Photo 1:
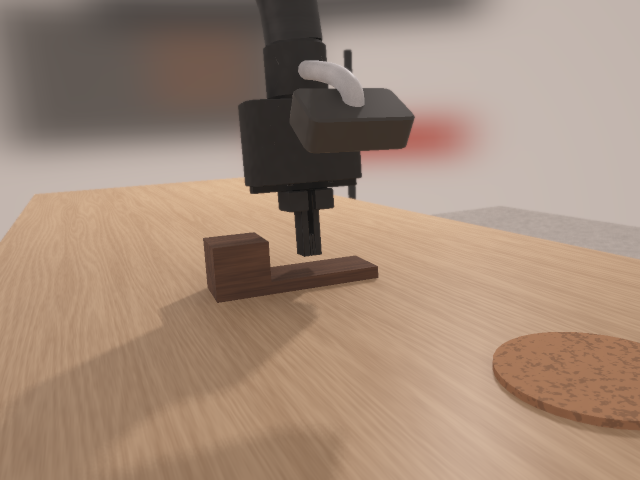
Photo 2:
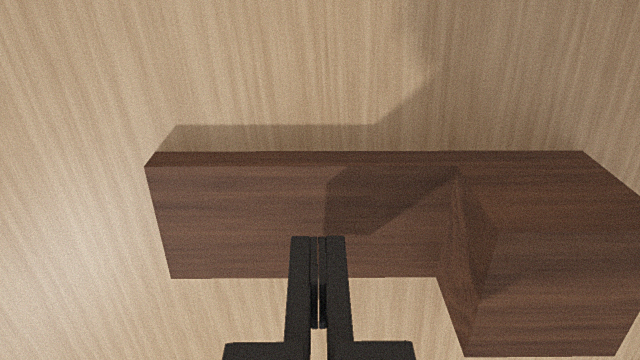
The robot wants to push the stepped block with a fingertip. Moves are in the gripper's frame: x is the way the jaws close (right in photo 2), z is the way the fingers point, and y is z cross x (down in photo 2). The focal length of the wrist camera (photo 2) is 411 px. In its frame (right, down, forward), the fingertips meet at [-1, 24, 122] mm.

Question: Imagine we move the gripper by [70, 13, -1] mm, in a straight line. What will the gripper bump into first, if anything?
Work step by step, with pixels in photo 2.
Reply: Path of the gripper's tip: [318, 259] to [540, 288]
Height above the table: 21 mm to 21 mm
After 34 mm, a finger hits the stepped block at [467, 351].
Answer: The stepped block
